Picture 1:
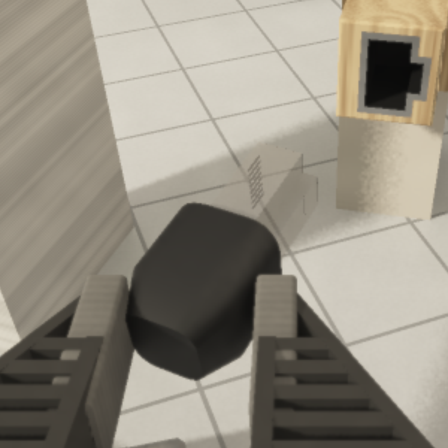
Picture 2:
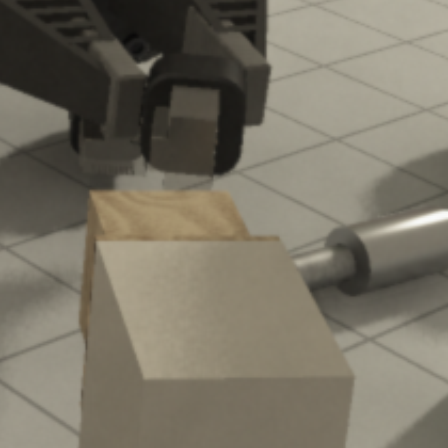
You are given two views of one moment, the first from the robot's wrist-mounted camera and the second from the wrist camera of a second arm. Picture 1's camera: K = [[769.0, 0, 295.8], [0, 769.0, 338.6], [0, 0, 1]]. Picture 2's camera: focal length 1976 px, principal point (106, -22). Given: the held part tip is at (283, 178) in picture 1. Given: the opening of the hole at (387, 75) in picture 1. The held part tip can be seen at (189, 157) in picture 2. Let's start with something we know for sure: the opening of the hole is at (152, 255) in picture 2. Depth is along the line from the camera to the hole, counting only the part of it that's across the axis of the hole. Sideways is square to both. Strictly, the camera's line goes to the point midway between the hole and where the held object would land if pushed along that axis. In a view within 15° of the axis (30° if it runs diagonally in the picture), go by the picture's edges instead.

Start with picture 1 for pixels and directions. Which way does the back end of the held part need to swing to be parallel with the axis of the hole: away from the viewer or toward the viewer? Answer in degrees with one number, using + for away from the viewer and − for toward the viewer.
-9
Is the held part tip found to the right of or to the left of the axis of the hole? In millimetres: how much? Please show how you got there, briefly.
Tip at (283, 178), hole at (387, 75)
Gap along the axis ≈ 30.2 mm
Pushed straight in, it lands at (322, 74)
Its miss has a component of 62.6 px to the left
Scale that way ≈ 5.99 px/mm
Offset = 62.6 / 5.99 = 10.5 mm
Final answer: Left, 10.5 mm
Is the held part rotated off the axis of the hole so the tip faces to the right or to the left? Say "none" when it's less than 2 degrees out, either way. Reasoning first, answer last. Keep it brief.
Tip at (283, 178)
30 mm back along its center line: (175, 332)
If it were straight, that would be at (228, 328)
The difference has a component of 51.9 px to the left
At about 8.4 px/mm, that's 51.9 / 8.4 = 6.2 mm
Its back end leans asin(6.2 / 30) = 12° that way, so its tip points to the right
Final answer: Right
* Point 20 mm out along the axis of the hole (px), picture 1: (370, 142)
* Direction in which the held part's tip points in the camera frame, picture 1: [0.43, -0.73, 0.53]
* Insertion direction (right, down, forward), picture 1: [0.21, -0.72, 0.66]
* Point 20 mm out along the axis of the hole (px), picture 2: (124, 184)
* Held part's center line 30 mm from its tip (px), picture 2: (195, 97)
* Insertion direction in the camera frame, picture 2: [0.16, 0.33, -0.93]
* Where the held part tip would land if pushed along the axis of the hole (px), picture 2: (239, 261)
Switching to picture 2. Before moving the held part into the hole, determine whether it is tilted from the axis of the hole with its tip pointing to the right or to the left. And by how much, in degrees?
Left, 9 degrees
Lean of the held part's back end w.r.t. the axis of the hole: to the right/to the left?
Right
